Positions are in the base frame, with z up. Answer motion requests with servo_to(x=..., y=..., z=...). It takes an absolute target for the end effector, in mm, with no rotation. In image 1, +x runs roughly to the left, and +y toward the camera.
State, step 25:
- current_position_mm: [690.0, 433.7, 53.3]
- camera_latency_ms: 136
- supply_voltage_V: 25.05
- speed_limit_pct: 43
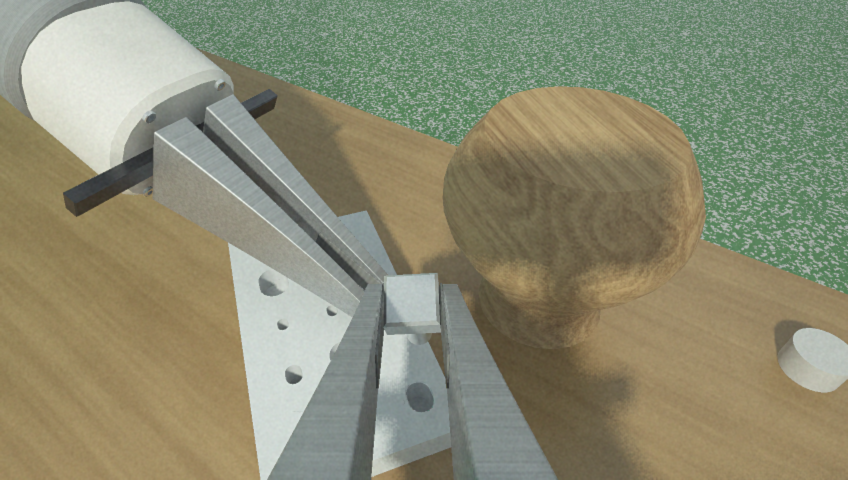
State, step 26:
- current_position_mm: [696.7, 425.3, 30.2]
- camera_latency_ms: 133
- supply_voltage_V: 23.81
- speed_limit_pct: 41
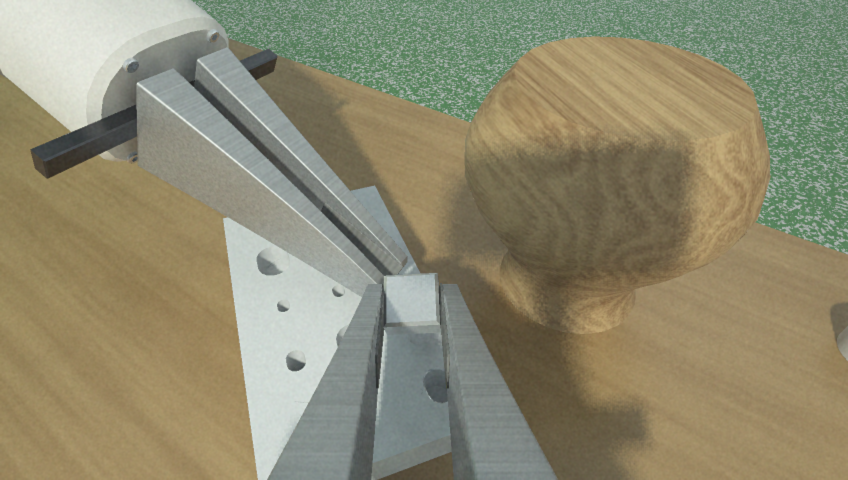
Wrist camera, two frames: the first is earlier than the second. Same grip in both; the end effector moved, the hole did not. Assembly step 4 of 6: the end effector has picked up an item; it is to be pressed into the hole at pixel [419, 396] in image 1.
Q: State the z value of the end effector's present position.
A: 30.2
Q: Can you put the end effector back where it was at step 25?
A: servo_to(x=690.0, y=433.7, z=53.3)
